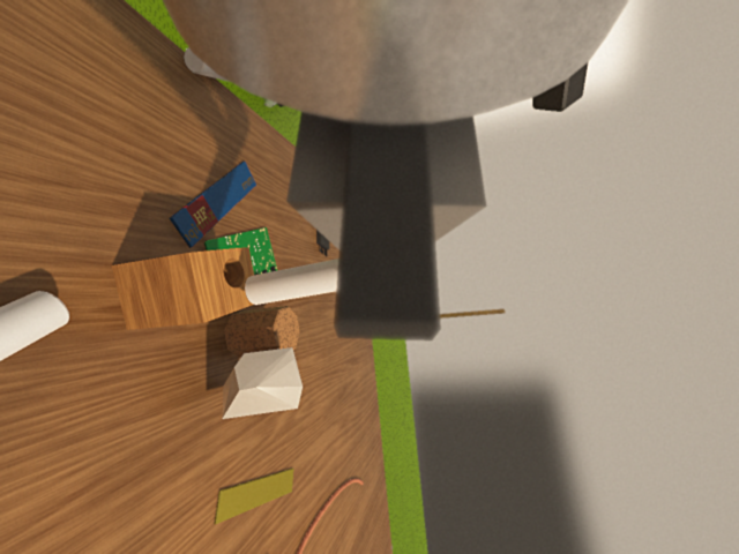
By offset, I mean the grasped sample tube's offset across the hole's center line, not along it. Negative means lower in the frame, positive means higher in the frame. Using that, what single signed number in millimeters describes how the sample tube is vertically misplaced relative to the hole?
-11 mm
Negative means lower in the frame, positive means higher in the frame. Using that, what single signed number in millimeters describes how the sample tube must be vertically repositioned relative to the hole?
+11 mm
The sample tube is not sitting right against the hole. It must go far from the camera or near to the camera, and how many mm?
Near to the camera, by 3 mm.
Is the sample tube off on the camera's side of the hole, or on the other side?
the other side
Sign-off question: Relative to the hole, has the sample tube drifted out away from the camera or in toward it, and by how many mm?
Out away from the camera, 3 mm
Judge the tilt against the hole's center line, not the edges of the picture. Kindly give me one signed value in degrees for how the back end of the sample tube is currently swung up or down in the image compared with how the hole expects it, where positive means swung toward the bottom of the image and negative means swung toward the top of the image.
-3°
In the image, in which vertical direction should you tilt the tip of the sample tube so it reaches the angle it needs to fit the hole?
Up
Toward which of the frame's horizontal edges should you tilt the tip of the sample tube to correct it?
Toward the top edge
